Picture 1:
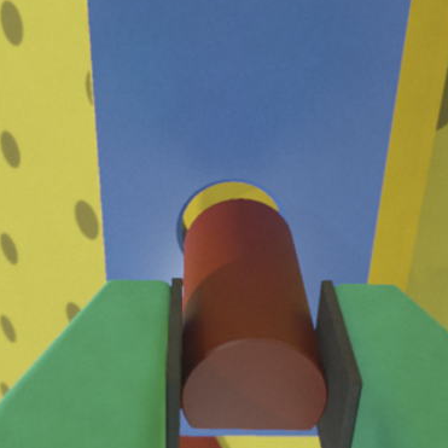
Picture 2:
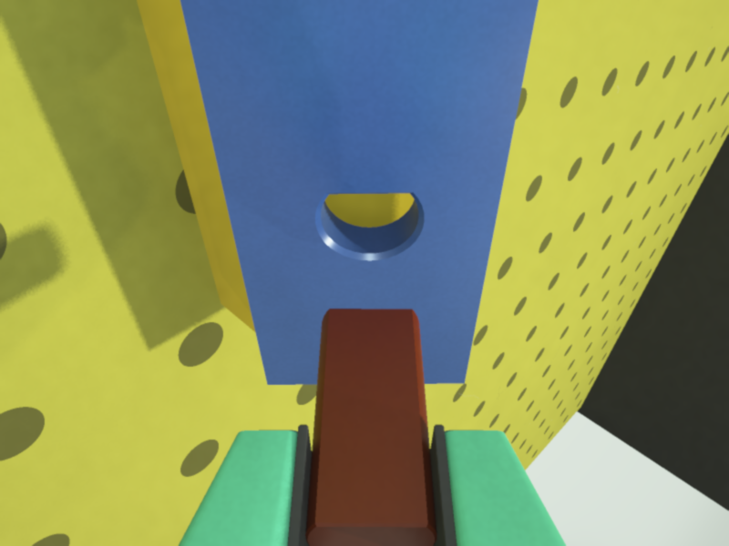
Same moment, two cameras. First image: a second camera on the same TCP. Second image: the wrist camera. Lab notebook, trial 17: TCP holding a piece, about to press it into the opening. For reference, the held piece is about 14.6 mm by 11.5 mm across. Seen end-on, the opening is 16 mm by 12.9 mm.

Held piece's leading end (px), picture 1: (238, 247)
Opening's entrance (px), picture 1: (231, 231)
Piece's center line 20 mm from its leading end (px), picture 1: (247, 333)
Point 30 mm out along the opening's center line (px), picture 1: (241, 341)
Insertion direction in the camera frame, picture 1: [0.01, -0.53, 0.85]
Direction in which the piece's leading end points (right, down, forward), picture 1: [0.00, -0.54, 0.84]
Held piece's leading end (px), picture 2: (370, 326)
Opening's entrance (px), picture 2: (369, 221)
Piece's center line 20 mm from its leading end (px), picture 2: (370, 448)
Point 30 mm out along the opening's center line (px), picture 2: (371, 374)
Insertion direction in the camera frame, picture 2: [0.00, -0.70, 0.71]
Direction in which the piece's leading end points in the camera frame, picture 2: [0.01, -0.70, 0.72]
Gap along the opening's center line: 17 mm
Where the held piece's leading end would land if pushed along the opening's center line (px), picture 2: (369, 249)
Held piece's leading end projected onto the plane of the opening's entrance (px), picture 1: (233, 195)
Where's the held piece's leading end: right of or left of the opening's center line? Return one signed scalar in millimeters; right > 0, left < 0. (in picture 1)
1
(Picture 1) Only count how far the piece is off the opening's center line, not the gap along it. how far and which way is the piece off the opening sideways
1 mm right
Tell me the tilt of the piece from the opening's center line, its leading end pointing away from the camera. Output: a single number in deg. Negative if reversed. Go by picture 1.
-1
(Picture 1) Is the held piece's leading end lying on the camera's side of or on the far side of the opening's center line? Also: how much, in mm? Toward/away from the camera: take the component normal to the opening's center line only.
Camera's side, 6 mm
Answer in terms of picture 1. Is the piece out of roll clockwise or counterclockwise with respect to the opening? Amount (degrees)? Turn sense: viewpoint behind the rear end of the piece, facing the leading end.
Clockwise, 1 degree
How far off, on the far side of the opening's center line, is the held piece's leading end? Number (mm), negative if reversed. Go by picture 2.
6
